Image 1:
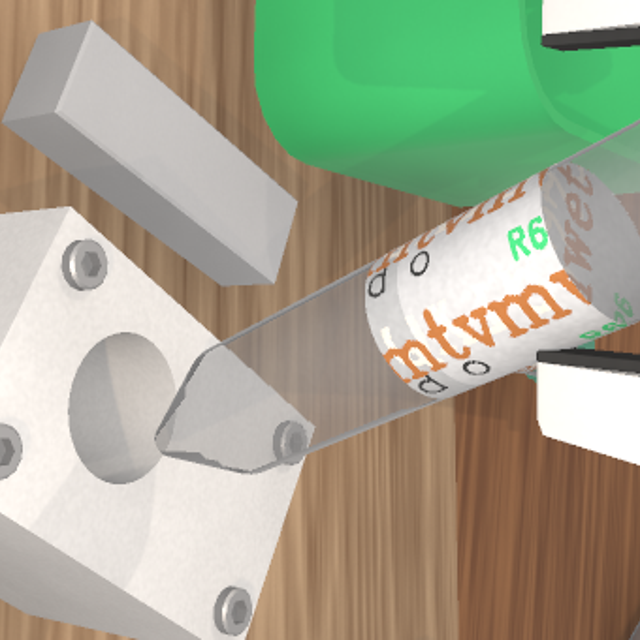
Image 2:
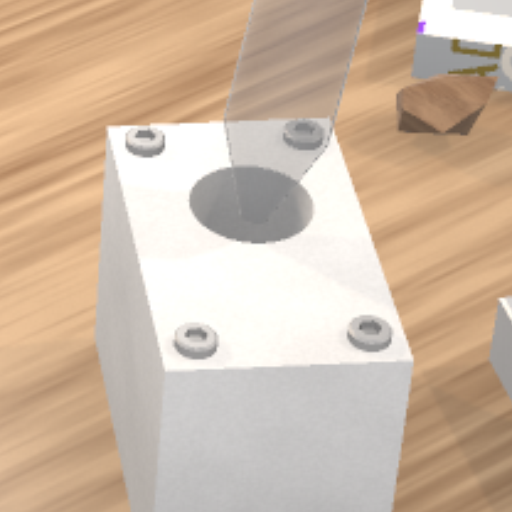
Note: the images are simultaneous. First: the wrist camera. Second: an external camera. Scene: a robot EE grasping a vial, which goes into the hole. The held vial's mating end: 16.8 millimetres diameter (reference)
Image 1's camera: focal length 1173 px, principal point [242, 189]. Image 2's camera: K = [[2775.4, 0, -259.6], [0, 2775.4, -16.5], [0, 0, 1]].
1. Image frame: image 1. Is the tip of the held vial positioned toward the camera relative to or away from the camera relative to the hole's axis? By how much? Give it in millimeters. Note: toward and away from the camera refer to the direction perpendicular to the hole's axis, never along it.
away, 6 mm

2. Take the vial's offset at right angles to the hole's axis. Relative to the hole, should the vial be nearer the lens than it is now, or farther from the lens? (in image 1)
Nearer

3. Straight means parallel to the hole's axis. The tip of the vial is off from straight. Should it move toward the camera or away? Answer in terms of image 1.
toward

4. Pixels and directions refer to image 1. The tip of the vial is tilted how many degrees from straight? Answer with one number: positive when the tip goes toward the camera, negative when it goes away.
-9°

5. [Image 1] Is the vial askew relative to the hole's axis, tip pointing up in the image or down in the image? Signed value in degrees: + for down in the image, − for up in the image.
18

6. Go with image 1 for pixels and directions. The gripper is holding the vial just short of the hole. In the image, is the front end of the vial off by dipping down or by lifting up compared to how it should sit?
down
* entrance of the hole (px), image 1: [125, 407]
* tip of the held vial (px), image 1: [167, 441]
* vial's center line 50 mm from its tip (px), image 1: [446, 311]
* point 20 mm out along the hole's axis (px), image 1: [239, 413]
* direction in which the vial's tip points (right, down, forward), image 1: [-0.63, 0.42, 0.65]
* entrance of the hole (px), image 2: [251, 203]
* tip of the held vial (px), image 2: [252, 218]
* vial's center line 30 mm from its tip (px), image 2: [299, 42]
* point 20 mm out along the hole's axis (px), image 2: [261, 104]
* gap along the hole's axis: 3 mm
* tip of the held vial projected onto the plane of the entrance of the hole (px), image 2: [251, 231]
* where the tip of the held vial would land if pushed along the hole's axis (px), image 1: [153, 440]
